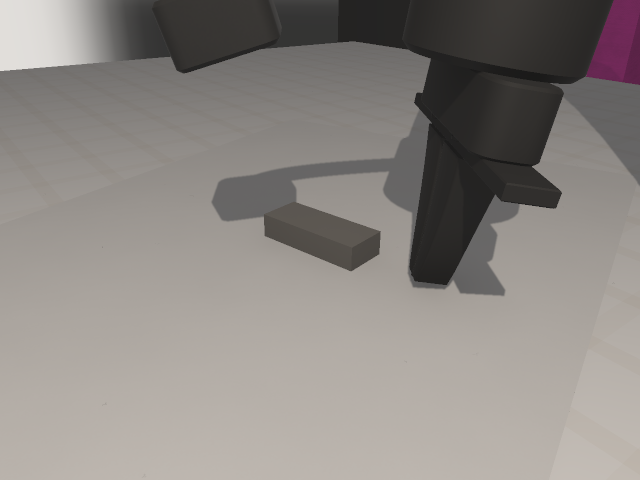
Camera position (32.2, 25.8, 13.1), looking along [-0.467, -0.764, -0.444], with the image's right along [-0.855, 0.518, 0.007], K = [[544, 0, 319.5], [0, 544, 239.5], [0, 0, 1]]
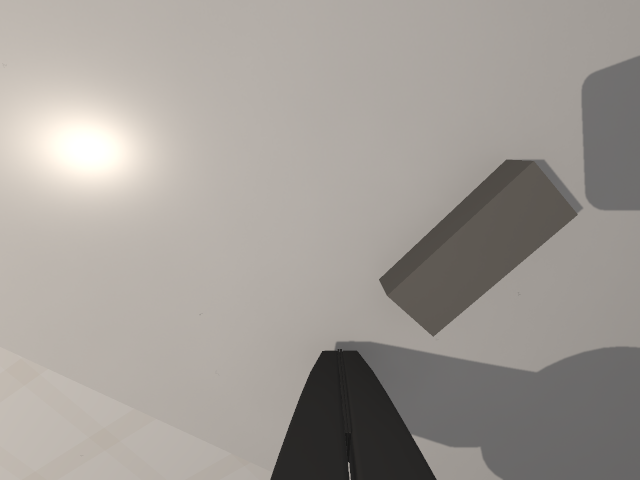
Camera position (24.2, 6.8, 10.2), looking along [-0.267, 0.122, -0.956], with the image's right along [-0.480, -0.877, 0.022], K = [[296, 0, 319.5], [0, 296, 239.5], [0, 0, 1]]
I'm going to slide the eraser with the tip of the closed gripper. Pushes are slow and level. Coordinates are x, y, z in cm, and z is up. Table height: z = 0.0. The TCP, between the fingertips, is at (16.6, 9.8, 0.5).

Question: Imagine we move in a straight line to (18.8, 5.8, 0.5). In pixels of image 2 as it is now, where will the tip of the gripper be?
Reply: (410, 271)

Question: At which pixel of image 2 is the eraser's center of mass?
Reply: (468, 250)

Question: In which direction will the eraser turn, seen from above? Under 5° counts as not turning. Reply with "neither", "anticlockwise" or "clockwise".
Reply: clockwise

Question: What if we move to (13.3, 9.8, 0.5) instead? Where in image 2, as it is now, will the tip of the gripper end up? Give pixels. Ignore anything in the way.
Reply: (375, 419)
